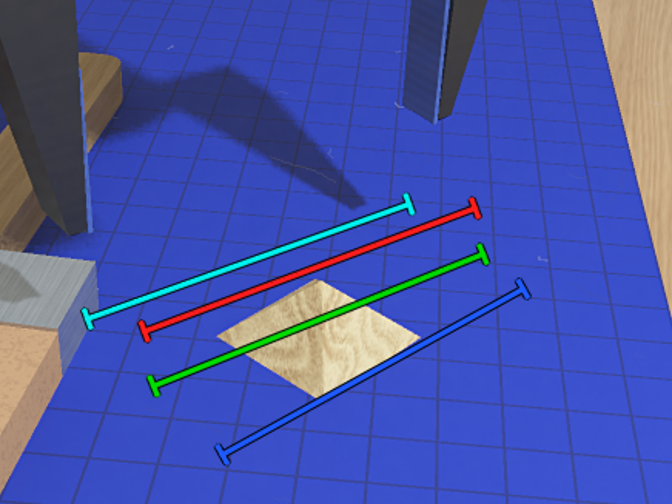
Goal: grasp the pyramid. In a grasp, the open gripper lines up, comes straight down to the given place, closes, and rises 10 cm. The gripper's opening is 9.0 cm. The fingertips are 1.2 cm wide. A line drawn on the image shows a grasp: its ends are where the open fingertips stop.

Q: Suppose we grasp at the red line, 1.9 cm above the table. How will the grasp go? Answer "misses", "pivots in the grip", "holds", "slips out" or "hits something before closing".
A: misses
